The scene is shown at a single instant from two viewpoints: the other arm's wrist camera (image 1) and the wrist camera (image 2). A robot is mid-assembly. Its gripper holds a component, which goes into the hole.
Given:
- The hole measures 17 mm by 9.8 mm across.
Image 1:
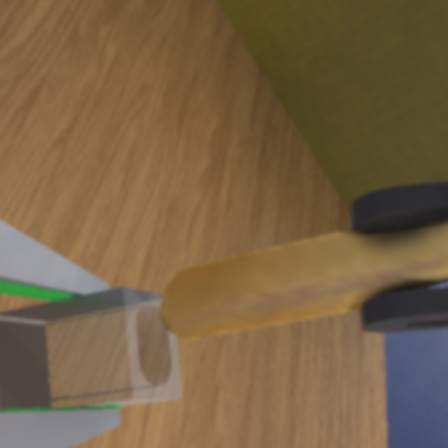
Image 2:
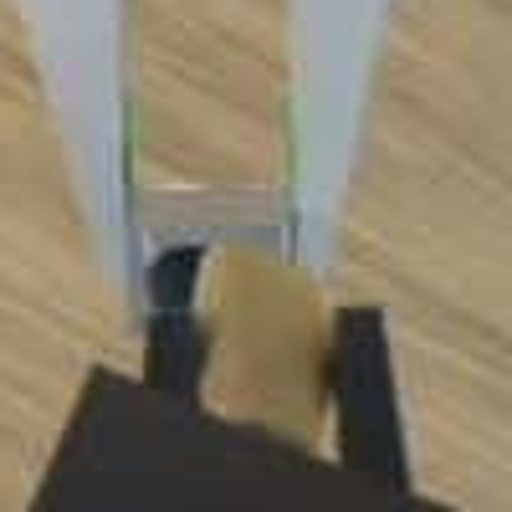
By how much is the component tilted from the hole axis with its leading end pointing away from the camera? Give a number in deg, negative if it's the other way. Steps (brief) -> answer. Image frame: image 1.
Leading end at (170, 307)
50 mm back along its center line: (405, 259)
If it were straight, that would be at (407, 262)
The difference has a component of 1.6 px towards the camera
At about 1.57 px/mm, that's 1.6 / 1.57 = 1.0 mm
Its back end leans asin(1.0 / 50) = 1° that way, so its leading end points away from the camera
=> 1
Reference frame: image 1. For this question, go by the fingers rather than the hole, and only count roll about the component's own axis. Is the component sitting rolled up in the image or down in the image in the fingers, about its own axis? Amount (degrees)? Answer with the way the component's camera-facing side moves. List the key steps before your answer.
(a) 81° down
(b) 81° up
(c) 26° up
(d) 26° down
Across its leading end, its midline runs from (164, 326) to (175, 287)
Square in the fingers, that would run from (172, 330) to (167, 284)
So it's rolled about 26° up in the image
=> c
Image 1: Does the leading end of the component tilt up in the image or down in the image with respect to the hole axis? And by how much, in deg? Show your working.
Leading end at (170, 307)
50 mm back along its center line: (405, 259)
If it were straight, that would be at (407, 262)
The difference has a component of 3.0 px up in the image
At about 5.89 px/mm, that's 3.0 / 5.89 = 0.5 mm
Its back end leans asin(0.5 / 50) = 1° that way, so its leading end points down in the image
=> 1° down
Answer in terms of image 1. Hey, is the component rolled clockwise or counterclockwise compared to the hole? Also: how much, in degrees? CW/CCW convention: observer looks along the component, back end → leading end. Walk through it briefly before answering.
Across its leading end, its midline runs from (164, 326) to (175, 287)
Matched to the hole, that would run from (172, 330) to (167, 284)
So it's rolled about 26° clockwise
=> 26° clockwise
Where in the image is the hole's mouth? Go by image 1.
(154, 345)
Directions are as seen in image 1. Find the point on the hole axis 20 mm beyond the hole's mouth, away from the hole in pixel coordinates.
(237, 331)
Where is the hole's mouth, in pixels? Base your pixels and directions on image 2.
(209, 281)
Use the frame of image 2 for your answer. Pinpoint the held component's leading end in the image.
(260, 275)
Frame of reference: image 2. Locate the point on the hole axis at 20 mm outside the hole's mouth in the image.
(204, 316)
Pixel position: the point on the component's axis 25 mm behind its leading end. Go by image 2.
(263, 315)
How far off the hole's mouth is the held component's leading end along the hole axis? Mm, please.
6.2 mm
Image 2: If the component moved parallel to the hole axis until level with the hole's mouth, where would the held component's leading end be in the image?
(260, 265)
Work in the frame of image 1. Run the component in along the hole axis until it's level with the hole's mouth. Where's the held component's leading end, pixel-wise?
(144, 311)
